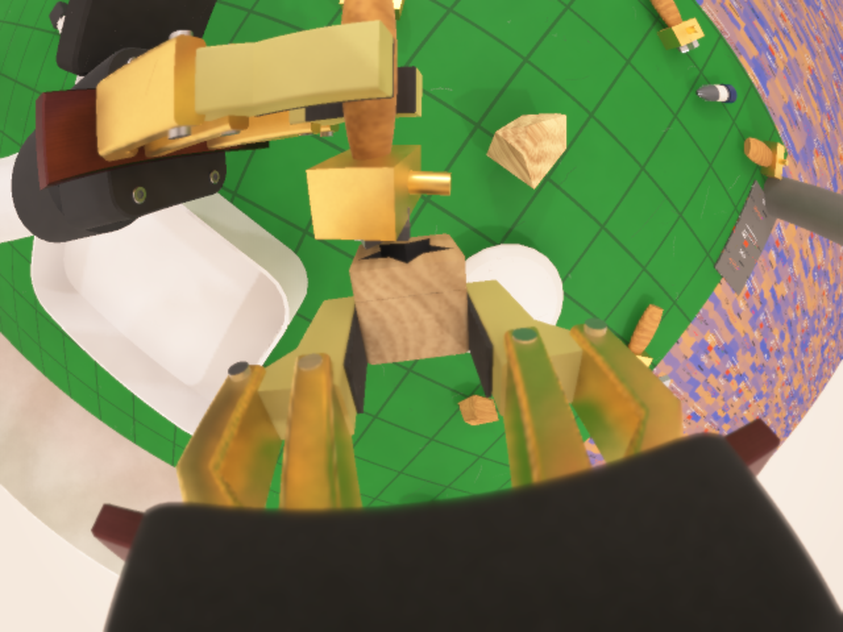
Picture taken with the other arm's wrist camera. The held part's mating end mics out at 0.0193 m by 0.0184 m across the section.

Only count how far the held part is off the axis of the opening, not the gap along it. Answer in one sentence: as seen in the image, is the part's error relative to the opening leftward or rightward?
Its error is leftward.
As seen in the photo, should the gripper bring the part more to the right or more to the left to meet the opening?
It should bring it more to the right.
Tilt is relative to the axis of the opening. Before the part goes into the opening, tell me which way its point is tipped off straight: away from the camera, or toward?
Away
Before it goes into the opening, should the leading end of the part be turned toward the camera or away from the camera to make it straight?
toward
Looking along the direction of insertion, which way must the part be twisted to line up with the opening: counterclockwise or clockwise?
counterclockwise
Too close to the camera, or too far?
Too far.
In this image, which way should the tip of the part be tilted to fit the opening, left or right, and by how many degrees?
Right, 4 degrees
